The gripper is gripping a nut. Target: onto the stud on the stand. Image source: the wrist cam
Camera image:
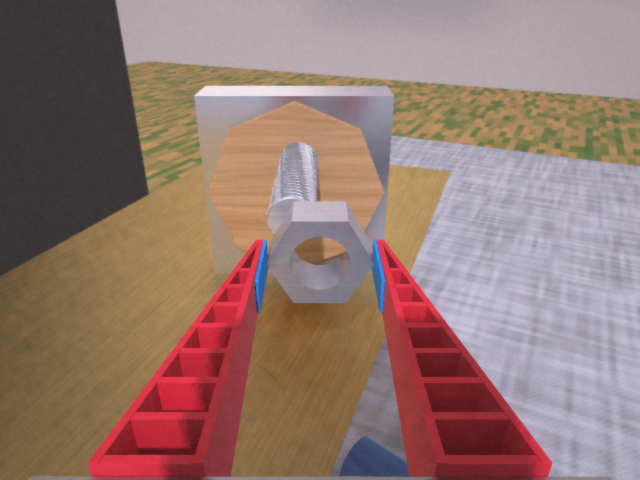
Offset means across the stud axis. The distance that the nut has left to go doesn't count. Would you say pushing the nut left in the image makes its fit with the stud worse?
No
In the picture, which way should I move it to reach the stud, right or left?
left
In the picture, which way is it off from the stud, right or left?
right
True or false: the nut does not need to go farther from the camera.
True
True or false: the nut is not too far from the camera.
False
